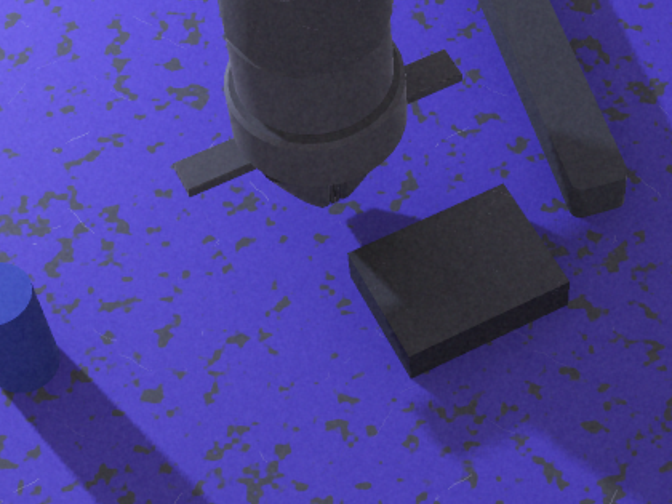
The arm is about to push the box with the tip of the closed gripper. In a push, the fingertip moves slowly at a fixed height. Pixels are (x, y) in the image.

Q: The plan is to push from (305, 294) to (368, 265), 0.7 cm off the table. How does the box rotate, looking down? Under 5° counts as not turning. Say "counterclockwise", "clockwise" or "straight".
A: clockwise
